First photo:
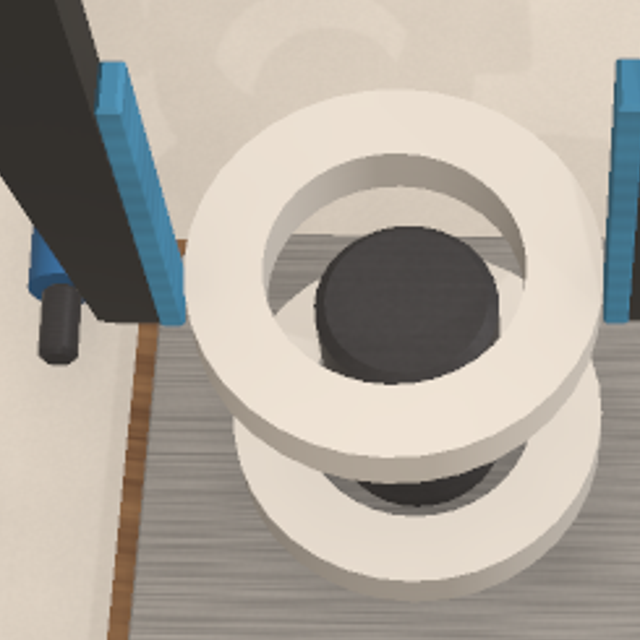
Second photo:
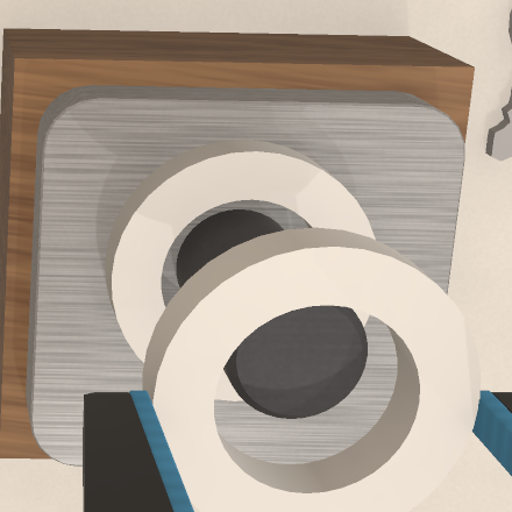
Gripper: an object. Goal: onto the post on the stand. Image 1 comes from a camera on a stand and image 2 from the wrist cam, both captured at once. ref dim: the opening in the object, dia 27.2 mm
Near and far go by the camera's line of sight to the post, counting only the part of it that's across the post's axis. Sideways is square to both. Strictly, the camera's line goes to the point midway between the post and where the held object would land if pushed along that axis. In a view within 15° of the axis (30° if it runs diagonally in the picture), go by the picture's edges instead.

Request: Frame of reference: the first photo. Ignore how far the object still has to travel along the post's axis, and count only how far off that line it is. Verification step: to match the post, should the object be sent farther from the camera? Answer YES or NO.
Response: YES
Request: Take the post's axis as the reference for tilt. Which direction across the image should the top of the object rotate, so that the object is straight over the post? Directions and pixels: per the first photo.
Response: Left
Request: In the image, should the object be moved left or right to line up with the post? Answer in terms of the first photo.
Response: Right
